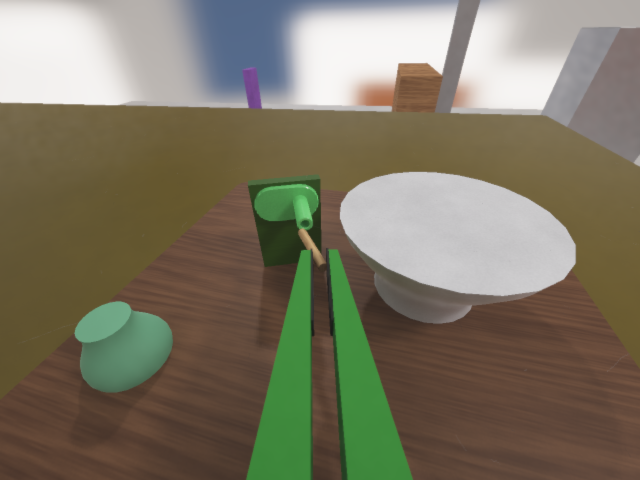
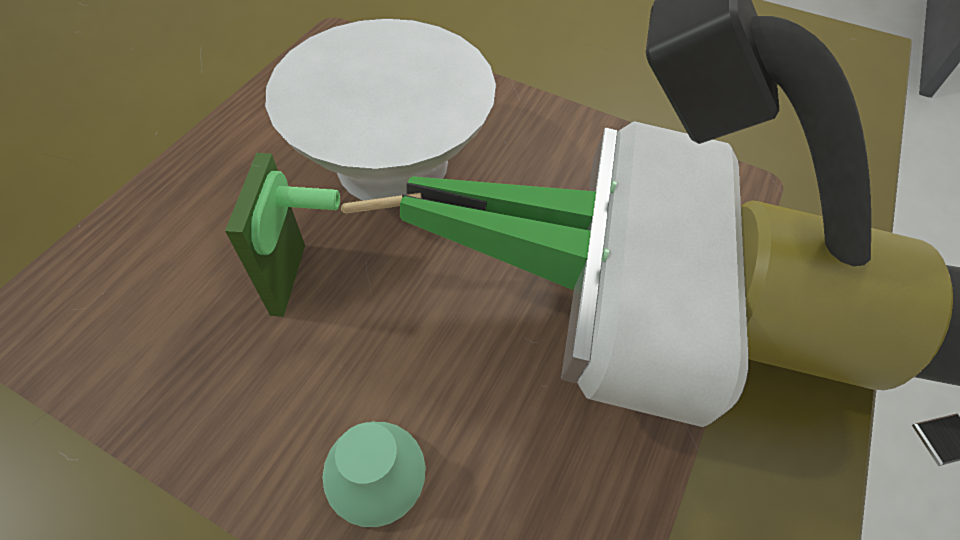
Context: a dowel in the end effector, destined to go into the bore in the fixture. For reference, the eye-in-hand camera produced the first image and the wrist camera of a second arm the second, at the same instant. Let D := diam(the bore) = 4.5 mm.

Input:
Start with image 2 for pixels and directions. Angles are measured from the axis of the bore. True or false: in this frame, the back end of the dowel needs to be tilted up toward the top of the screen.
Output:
False
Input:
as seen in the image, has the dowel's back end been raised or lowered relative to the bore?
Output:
it's been raised.
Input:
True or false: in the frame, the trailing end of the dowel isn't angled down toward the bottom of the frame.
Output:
True
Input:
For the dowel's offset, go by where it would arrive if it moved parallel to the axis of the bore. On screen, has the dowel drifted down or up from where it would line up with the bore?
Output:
Down
